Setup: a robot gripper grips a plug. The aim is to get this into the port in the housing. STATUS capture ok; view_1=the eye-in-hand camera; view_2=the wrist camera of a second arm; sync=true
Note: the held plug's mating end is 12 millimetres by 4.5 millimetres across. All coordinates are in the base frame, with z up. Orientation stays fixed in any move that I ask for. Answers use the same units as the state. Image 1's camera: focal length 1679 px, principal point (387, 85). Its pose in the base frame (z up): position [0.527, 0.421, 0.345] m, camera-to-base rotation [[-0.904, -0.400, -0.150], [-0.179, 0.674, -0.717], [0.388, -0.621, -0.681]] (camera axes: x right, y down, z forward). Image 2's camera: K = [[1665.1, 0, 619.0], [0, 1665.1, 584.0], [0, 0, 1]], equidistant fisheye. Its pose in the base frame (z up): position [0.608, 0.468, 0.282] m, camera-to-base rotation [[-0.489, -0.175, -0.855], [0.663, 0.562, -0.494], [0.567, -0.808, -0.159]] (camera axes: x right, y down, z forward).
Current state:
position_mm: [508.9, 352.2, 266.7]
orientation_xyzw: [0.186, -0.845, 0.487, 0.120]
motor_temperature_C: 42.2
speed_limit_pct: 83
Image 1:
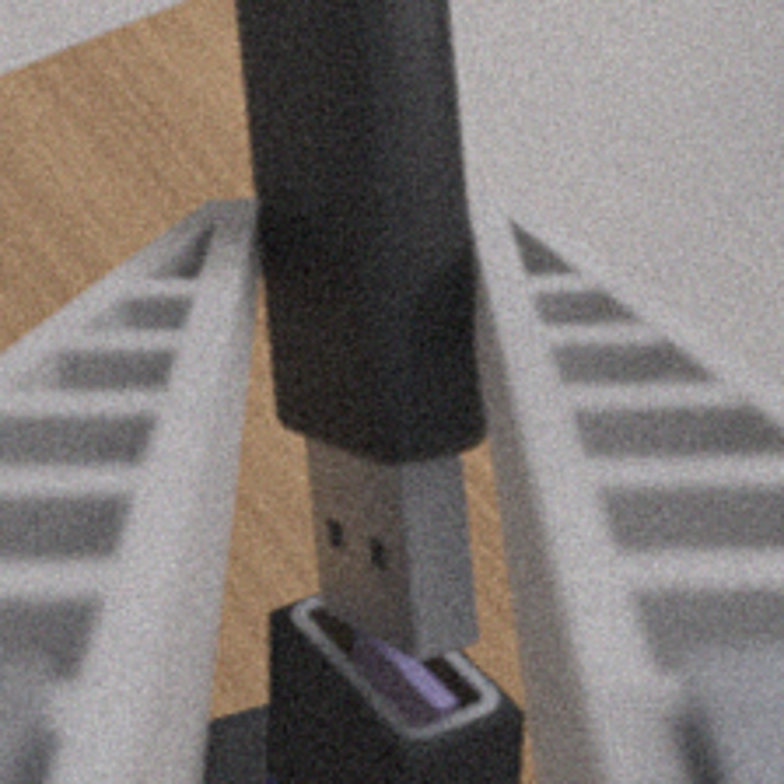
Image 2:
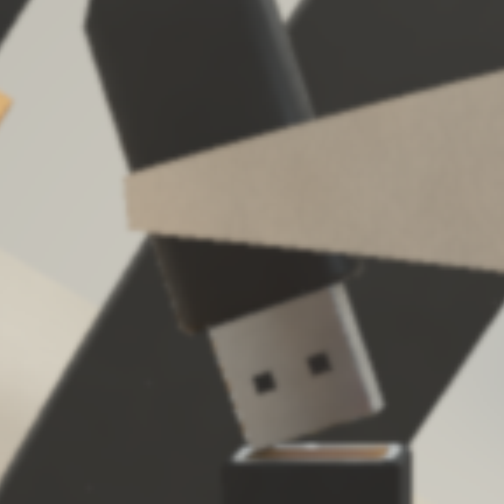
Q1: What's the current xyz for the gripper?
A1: [508.9, 352.2, 266.7]
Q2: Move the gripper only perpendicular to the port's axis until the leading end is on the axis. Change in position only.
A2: [0.2, 0.1, -0.1]
